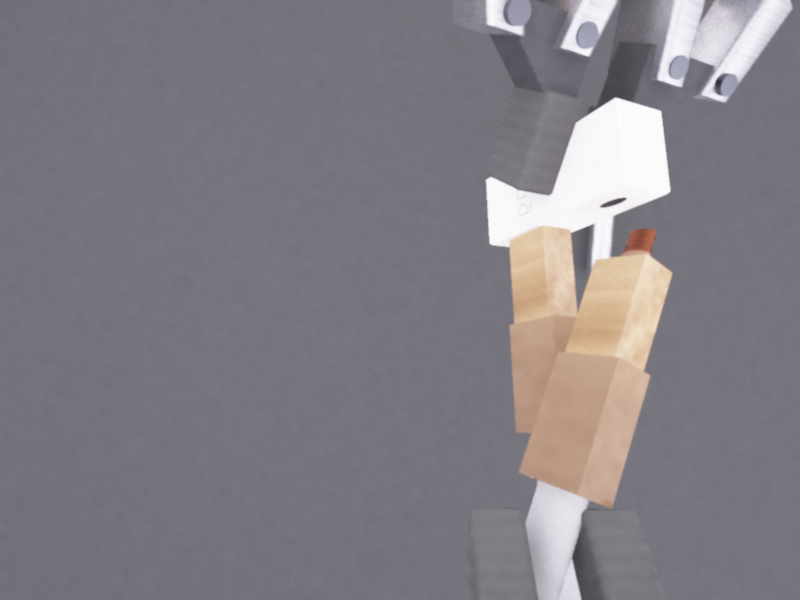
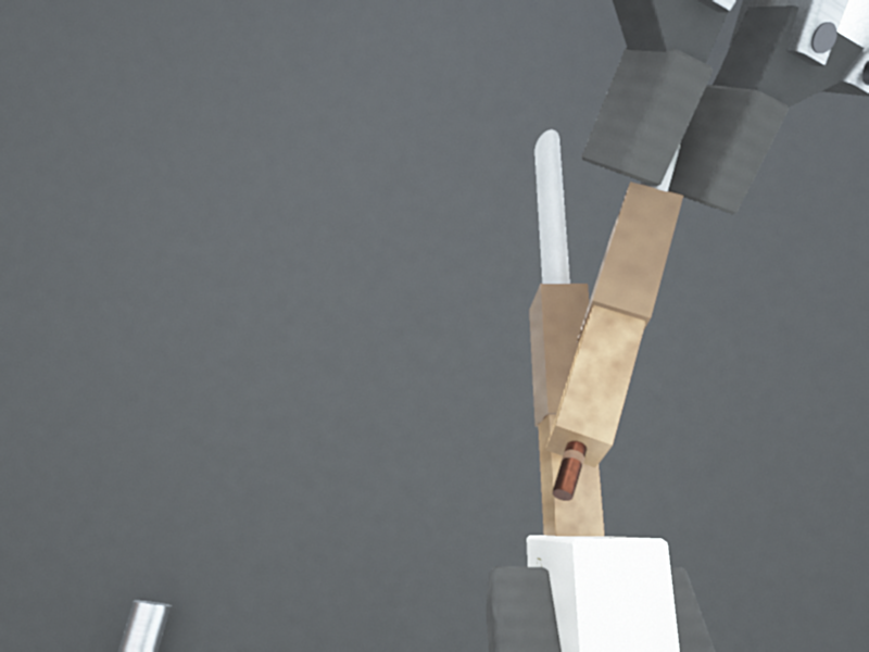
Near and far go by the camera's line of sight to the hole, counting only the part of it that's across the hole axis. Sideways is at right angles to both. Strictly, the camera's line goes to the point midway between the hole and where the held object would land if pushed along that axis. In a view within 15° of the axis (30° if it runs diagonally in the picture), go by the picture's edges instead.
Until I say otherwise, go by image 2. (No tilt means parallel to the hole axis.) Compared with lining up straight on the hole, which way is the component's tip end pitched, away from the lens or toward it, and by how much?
Toward the lens, 13°
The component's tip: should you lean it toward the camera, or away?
away
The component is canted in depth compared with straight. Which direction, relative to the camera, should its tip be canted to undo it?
Away from the camera
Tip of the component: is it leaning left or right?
Left.
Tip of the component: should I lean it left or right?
Right.
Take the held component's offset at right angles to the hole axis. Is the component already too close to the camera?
Yes
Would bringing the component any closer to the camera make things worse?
Yes
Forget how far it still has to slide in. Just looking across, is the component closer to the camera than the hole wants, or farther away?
closer
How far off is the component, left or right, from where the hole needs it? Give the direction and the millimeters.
5 mm left
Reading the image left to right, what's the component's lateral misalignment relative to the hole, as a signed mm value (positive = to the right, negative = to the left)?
-5 mm
